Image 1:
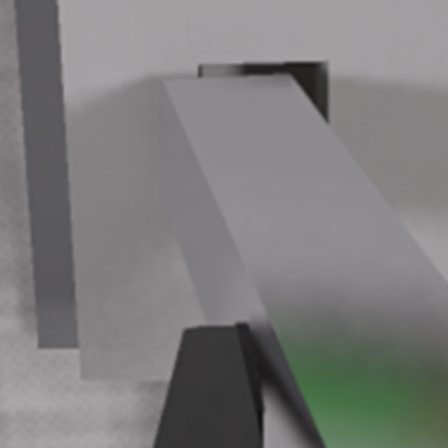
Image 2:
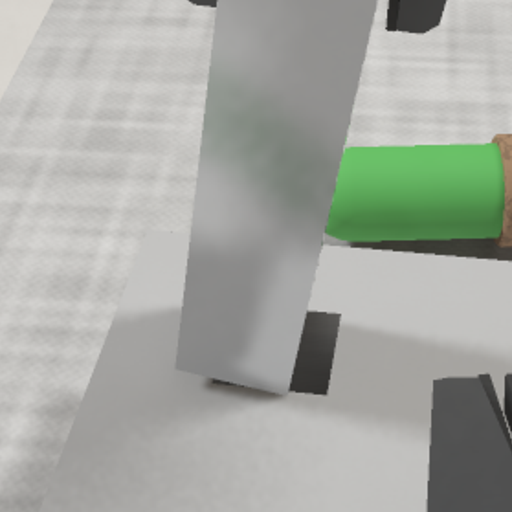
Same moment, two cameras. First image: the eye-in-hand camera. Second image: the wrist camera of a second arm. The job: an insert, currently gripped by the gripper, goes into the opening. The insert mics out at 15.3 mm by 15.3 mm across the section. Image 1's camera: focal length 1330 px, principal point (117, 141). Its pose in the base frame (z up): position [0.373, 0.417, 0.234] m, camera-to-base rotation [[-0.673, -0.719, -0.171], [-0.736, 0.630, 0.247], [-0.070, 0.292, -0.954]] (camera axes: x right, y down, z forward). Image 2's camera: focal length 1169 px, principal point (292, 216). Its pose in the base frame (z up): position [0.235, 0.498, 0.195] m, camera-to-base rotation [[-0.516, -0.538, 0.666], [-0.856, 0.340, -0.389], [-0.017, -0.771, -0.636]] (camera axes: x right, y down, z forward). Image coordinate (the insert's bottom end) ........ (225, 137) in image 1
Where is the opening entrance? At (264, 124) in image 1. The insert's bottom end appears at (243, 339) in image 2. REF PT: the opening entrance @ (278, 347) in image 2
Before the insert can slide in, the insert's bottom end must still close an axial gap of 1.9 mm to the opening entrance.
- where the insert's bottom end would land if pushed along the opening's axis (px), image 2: (243, 349)
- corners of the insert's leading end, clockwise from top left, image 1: (162, 80), (289, 74), (286, 192), (163, 199)
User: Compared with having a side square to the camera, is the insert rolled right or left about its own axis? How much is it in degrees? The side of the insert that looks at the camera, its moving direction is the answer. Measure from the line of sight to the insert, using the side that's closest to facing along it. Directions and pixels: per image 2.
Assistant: left, 5 degrees
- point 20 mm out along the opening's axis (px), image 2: (274, 237)
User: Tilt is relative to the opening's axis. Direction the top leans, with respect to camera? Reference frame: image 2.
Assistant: Toward the camera.
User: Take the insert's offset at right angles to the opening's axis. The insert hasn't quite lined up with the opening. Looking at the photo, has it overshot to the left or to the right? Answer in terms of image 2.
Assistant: It has overshot to the left.
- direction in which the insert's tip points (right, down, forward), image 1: [-0.10, -0.34, 0.93]
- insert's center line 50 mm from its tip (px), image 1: (329, 334)
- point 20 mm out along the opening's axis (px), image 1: (270, 177)
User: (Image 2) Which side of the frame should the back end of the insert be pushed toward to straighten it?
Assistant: Left
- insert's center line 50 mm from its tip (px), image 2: (294, 45)
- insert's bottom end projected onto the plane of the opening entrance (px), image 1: (225, 133)
